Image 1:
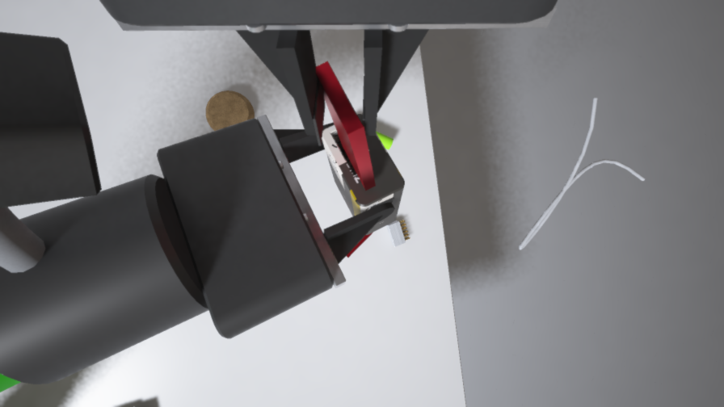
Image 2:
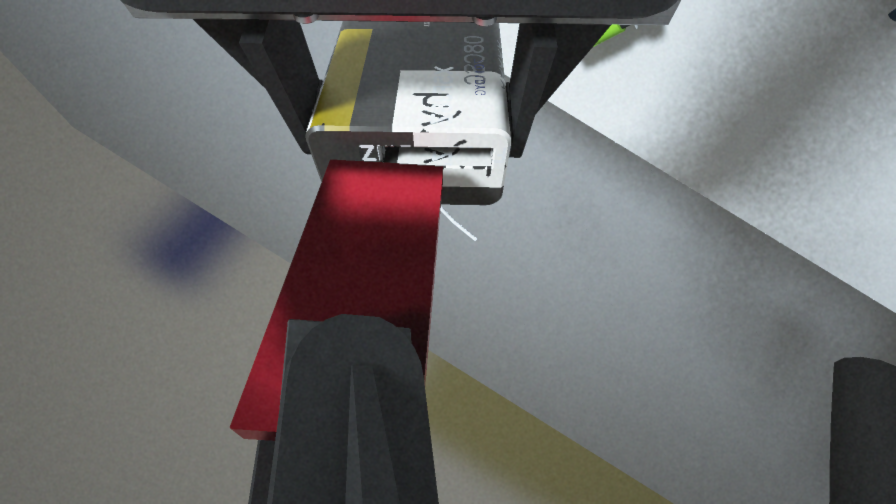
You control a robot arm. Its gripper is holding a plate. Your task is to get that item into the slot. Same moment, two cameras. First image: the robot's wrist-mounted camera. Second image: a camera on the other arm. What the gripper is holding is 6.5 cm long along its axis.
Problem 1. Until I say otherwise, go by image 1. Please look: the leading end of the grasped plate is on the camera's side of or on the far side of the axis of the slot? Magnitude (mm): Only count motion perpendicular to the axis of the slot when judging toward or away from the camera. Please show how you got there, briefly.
Image 1: tip at [358, 165], slot at [347, 150]
Image 2: tip at [387, 171], slot at [436, 157]
Let g be the gap along the axis, d the offset away from image 1's camera, and s the offset to the right in image 1
s ≈ 5.1 mm
In image 1 it looks -8.4 mm out along the axis: 0.46 g + 0.89 d - 0.03 s = -8.4
In image 2 it looks 4.1 mm out along the axis: 0.68 g + 0.21 d + 0.7 s = 4.1
Solving: g = 4.3 mm, d = -11.5 mm
=> camera's side, 11.5 mm

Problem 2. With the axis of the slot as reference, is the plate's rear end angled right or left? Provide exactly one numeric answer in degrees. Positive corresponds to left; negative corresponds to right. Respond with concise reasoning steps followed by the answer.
Tip at [358, 165]
50 mm back along its center line: [344, 118]
If it were straight, that would be at [353, 110]
The difference has a component of 10.1 px left
At about 2.61 px/mm, that's 10.1 / 2.61 = 3.9 mm
Its rear end leans asin(3.9 / 50) = 4° that way, so its tip points right
=> 4

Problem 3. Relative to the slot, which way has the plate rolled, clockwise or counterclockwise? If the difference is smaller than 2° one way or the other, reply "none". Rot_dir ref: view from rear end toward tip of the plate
none

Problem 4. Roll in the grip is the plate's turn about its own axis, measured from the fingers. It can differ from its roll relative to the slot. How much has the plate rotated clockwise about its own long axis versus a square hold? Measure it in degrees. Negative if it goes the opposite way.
-27

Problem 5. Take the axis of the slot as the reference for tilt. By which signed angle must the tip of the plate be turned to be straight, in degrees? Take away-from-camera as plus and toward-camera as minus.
-3°

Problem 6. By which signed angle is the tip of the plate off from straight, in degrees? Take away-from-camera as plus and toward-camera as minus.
+3°
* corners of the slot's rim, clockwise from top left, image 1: [330, 132], [340, 128], [364, 170], [354, 175]
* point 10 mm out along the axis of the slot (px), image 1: [345, 142]
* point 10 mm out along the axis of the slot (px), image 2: [435, 185]
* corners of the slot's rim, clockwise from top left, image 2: [379, 147], [493, 149], [491, 167], [382, 165]
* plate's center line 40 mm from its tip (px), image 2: [358, 301]
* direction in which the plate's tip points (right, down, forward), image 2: [0.05, -0.77, 0.63]
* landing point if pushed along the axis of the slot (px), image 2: [389, 159]
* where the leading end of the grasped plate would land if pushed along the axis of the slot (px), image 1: [359, 168]
